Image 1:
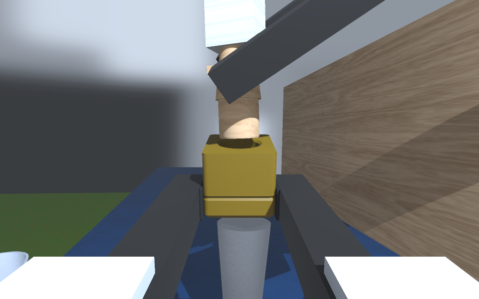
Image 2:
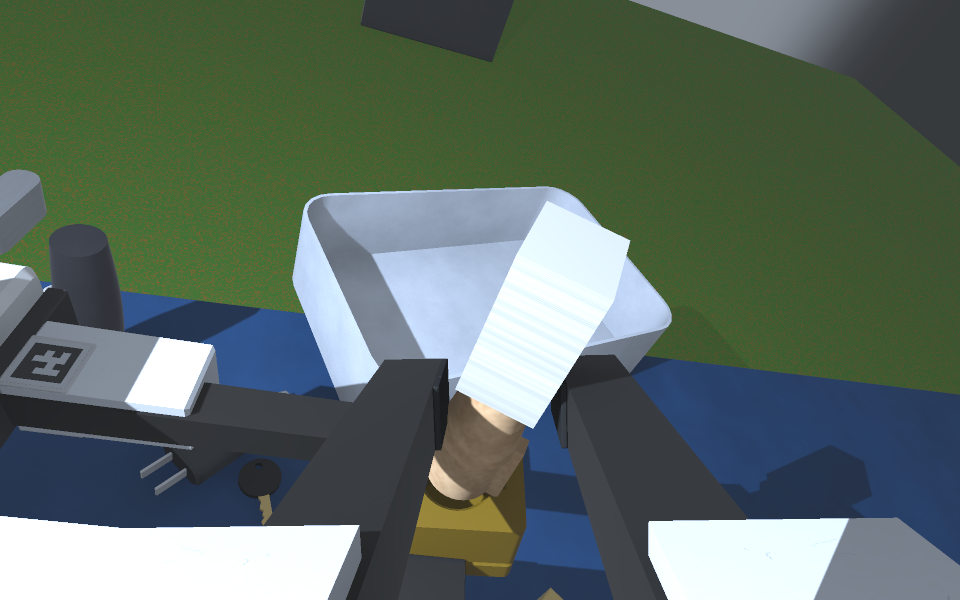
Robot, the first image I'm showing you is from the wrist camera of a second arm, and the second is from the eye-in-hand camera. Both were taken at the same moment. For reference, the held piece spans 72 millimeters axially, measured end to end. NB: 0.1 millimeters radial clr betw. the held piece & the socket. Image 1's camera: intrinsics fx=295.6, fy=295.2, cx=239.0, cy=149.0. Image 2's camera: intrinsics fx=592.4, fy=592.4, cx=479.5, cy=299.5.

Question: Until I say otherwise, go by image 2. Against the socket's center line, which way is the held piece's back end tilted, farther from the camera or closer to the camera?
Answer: farther

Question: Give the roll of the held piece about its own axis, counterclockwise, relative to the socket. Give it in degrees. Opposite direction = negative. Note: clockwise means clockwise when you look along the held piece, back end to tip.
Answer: -20

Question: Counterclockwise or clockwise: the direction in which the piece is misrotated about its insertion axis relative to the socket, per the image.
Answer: clockwise

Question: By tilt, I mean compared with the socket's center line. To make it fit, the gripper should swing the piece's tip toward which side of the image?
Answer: Right
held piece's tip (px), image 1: (239, 137)
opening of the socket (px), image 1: (239, 142)
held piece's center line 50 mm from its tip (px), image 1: (236, 16)
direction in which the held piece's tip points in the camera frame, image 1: [0.03, 1.00, 0.07]
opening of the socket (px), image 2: (457, 474)
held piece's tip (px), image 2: (458, 469)
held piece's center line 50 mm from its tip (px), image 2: (531, 332)
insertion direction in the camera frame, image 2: [-0.12, 0.73, 0.68]
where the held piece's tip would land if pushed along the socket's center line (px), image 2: (457, 474)
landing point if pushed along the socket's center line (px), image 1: (239, 142)

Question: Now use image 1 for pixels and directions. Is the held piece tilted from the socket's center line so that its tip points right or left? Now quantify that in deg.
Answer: right, 2°

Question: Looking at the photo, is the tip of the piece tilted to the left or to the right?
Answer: To the right.

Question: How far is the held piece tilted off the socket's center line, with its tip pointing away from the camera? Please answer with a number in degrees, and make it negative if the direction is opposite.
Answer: -11

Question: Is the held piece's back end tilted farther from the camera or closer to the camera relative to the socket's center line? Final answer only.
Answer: farther
